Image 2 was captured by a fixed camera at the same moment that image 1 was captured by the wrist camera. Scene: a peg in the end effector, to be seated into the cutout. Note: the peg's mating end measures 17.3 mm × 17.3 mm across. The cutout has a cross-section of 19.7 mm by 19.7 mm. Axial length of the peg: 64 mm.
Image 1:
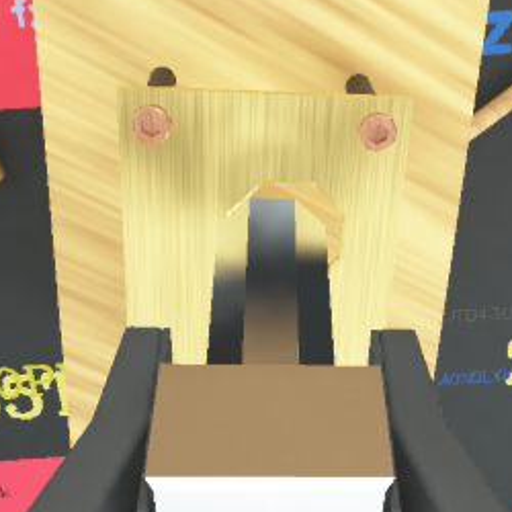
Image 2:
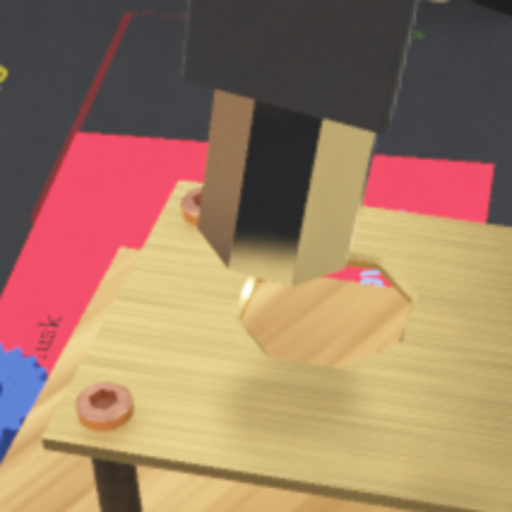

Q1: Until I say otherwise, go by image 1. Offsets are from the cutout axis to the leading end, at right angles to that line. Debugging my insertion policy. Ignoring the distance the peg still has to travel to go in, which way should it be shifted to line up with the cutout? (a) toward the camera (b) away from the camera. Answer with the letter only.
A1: b
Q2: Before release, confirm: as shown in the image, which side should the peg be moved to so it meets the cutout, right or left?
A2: Right
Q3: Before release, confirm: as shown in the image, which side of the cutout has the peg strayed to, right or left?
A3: Left
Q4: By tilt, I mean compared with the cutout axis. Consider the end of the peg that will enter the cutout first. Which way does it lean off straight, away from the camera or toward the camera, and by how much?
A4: Toward the camera, 11°
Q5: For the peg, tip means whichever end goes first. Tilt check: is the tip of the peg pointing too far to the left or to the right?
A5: right
